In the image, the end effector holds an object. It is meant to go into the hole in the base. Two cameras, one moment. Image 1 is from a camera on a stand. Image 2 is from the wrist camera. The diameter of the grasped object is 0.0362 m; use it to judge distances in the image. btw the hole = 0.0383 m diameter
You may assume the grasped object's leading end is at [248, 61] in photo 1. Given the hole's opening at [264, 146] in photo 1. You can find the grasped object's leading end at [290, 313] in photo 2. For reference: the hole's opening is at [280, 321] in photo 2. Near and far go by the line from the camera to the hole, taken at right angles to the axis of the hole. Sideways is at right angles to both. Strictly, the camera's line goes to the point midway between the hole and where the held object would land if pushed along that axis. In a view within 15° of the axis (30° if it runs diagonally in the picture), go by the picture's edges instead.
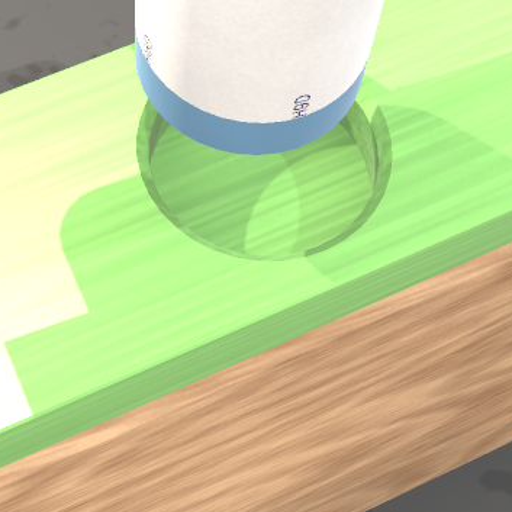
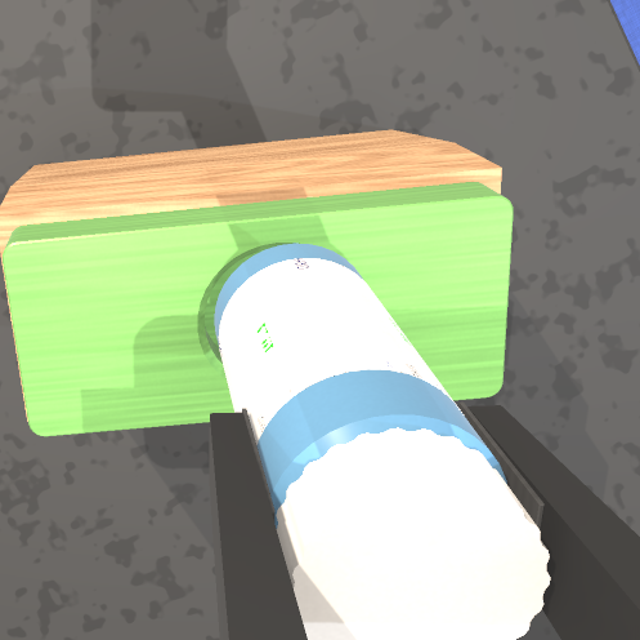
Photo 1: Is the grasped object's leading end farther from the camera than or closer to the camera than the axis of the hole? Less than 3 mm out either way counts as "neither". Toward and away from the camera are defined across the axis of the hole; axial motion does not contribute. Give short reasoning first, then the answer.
Photo 1: leading end at [248, 61], hole at [264, 146]
Photo 2: leading end at [290, 313], hole at [280, 321]
Let g be the gap along the axis, d the offset away from photo 1's camera, and s the offset to the right in photo 1
s ≈ -4.4 mm
In photo 1 it looks 12.8 mm out along the axis: 0.53 g + 0.85 d + 0.01 s = 12.8
In photo 2 it looks -0.9 mm out along the axis: 0.44 g - 0.54 d + 0.72 s = -0.9
Solving: g = 13.4 mm, d = 6.7 mm
Final answer: farther

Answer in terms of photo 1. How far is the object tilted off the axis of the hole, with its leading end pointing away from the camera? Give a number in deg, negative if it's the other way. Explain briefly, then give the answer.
If it were straight, the object would be seen about 35° from end-on
It's seen about 34° from end-on
Its rear end leans 35 - 34 = 1° closer to the camera, so its leading end points farther from the camera
Final answer: +1
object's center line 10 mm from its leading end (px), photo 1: [254, 24]
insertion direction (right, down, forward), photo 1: [-0.07, 0.39, 0.92]
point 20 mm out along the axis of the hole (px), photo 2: [296, 357]
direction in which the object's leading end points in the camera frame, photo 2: [0.00, -0.35, 0.94]
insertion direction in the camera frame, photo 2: [0.00, -0.33, 0.94]
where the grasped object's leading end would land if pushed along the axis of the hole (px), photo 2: [280, 291]
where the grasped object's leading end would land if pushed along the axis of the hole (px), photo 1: [243, 108]

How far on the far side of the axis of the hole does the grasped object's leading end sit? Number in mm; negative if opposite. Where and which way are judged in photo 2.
-7.6

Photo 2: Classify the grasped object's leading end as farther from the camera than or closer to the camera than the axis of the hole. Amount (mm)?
closer, 7.6 mm
